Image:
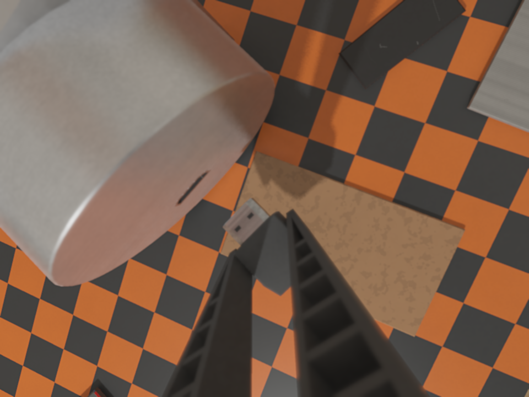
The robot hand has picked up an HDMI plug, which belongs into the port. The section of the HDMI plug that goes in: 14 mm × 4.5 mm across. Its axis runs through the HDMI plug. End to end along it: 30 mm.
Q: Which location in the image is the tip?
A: (236, 212)

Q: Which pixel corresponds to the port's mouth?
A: (191, 188)

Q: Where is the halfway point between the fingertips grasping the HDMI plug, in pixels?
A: (268, 240)

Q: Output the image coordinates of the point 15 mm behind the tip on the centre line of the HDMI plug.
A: (268, 244)

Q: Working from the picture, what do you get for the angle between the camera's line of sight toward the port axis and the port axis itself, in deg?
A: 77.0

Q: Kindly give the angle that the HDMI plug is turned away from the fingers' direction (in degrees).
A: 72.6

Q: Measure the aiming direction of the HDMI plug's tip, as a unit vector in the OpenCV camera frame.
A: [-0.70, -0.71, 0.08]

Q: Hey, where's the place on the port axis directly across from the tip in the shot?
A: (225, 222)

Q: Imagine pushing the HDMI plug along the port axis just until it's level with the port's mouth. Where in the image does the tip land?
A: (203, 179)

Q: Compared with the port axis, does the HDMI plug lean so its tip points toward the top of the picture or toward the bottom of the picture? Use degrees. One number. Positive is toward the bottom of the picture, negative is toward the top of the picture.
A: -1.0

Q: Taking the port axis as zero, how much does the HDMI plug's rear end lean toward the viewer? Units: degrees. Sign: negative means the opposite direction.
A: 0.4

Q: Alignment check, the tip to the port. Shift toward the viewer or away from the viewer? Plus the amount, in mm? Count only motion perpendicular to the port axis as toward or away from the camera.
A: 3.5 mm toward
